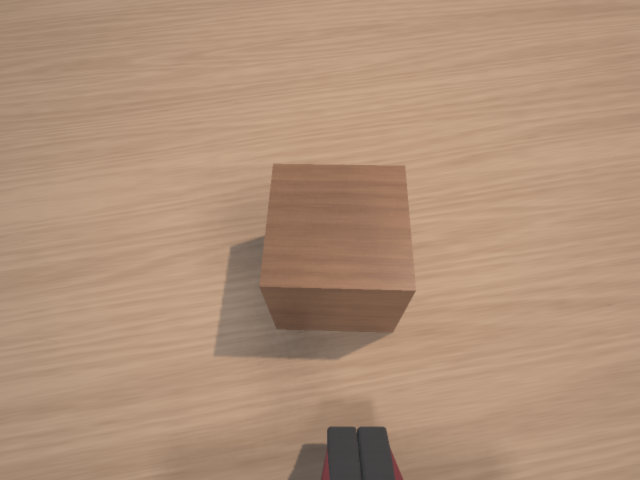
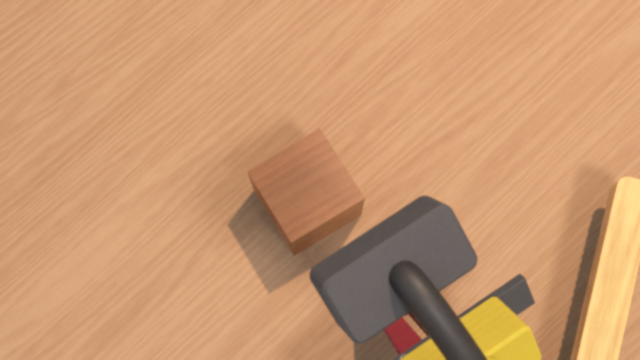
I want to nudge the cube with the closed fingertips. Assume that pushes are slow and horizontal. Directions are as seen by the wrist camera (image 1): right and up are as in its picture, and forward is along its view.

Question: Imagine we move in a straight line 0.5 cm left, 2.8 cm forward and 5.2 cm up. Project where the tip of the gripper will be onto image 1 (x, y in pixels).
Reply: (336, 276)

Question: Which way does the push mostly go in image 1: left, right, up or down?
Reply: up

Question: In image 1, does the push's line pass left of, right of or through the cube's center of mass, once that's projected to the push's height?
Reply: Through it

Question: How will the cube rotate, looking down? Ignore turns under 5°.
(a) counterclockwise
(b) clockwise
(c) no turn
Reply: c
